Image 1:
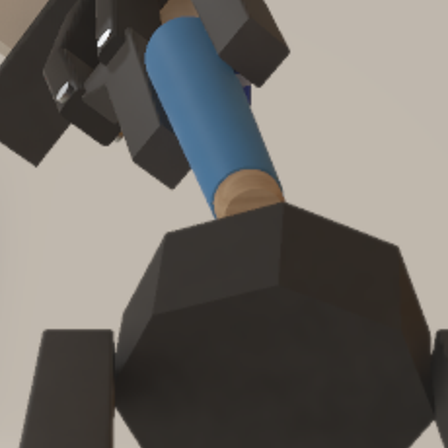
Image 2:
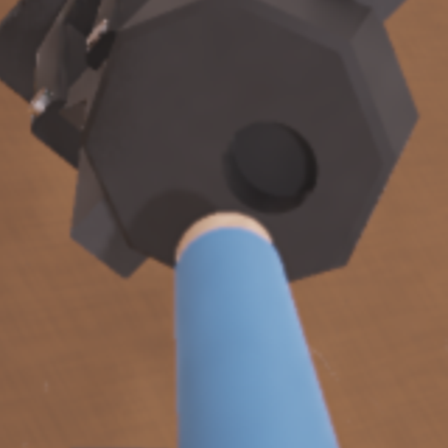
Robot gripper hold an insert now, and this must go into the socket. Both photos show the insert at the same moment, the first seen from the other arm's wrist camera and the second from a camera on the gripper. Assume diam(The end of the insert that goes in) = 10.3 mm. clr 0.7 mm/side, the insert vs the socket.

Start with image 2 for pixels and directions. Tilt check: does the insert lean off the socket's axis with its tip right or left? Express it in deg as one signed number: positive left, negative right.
+19.1
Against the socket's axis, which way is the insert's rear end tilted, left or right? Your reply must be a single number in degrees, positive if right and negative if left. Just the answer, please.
+19.1
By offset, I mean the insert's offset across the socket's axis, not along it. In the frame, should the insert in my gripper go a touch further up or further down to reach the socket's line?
down
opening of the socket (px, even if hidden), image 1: x=255, y=339
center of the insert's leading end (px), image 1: x=254, y=216
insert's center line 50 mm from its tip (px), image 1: x=204, y=100
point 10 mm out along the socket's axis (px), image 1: x=260, y=288
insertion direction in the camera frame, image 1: [-0.12, 0.73, -0.68]
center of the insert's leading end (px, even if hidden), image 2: x=224, y=252
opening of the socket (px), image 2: x=269, y=168
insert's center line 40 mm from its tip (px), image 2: x=254, y=442
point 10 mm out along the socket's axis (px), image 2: x=248, y=200
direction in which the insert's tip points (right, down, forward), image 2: [0.01, -0.54, 0.84]
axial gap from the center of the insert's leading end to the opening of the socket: 26 mm
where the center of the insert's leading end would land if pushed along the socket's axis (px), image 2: x=282, y=162
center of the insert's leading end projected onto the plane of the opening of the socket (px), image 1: x=242, y=341
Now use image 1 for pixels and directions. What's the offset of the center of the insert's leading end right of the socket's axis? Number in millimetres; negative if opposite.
-2
